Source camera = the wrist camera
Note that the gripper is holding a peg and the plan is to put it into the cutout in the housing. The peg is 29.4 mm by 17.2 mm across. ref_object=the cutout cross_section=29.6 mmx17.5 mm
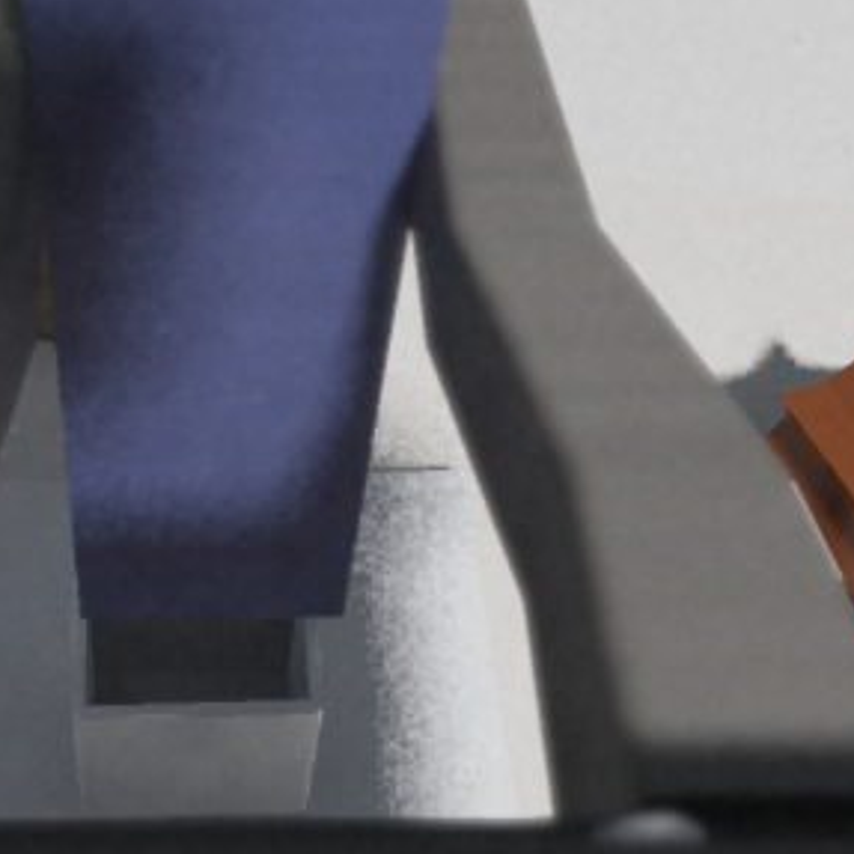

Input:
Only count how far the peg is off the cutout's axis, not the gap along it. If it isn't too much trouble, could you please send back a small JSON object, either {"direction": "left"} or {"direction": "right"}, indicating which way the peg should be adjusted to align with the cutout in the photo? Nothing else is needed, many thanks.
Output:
{"direction": "left"}

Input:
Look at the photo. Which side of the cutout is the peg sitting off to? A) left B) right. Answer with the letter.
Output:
B

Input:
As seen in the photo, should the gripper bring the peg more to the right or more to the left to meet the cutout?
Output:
It should bring it more to the left.

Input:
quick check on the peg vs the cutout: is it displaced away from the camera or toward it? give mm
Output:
toward the camera, 6 mm

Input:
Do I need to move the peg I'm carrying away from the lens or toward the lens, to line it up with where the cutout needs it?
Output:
I need to move it away from the lens.

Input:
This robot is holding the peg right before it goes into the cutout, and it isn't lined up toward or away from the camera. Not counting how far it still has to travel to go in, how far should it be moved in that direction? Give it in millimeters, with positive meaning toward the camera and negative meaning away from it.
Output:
-6 mm
